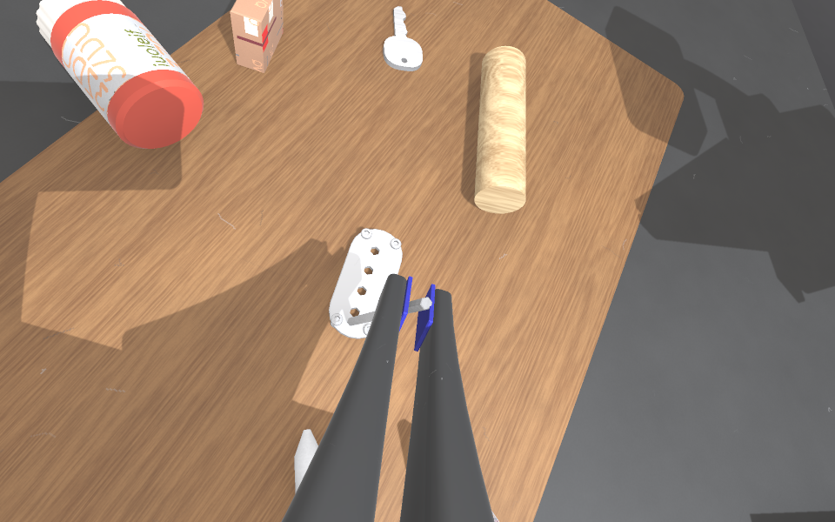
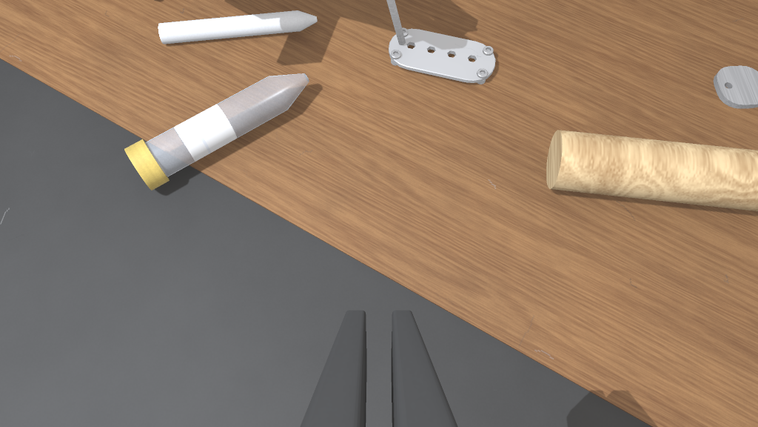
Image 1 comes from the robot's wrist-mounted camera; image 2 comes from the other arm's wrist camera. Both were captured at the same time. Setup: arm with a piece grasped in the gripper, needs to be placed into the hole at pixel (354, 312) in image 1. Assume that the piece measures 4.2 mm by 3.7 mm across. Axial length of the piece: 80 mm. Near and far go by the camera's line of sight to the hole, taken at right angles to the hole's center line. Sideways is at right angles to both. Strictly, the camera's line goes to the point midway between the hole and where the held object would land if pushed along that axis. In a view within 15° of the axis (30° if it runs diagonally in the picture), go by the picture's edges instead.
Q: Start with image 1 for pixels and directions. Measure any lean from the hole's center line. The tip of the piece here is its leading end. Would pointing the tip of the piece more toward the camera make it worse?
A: No

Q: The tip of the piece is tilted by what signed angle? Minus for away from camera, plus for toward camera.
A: -6°

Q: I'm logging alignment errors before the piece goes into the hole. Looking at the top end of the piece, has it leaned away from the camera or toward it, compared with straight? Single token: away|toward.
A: toward

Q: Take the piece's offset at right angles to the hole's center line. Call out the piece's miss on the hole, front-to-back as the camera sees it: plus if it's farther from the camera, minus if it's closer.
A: -5 mm

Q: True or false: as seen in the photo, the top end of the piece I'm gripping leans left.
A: False

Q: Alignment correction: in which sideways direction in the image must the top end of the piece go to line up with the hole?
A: Left
